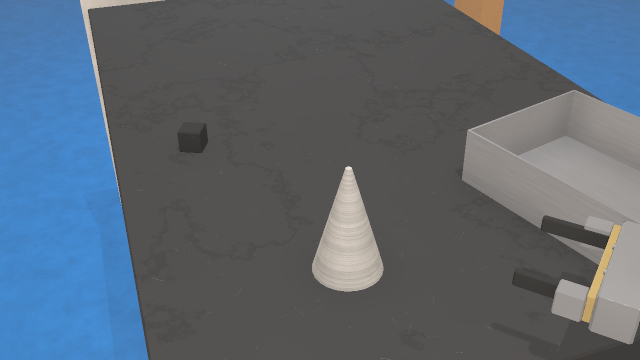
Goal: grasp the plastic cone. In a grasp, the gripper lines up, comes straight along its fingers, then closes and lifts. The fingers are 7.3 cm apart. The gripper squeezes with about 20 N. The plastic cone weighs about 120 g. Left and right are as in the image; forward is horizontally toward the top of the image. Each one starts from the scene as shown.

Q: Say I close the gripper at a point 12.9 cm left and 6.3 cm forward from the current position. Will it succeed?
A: No

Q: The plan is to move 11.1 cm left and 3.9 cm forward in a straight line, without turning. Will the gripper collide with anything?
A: No.
